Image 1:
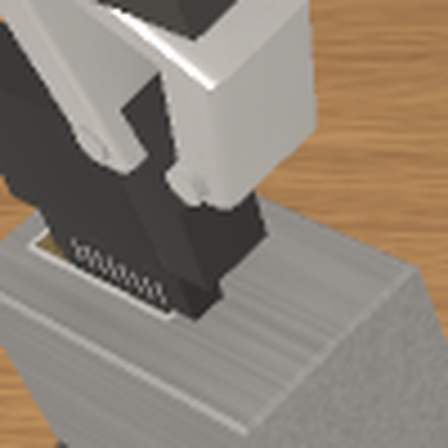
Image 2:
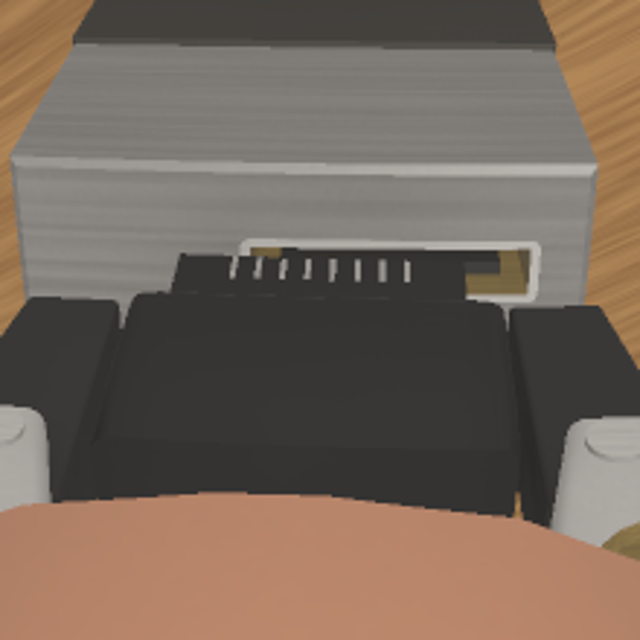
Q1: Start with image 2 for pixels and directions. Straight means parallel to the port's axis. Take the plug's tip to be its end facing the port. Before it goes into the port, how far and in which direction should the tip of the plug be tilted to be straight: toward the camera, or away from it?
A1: 3° away from the camera
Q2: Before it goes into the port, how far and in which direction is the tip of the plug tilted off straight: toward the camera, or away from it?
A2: 3° toward the camera
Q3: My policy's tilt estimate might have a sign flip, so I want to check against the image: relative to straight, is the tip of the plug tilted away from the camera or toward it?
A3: The tip is tilted toward the camera.
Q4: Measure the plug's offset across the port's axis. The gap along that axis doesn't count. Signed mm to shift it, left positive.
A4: -6.6 mm
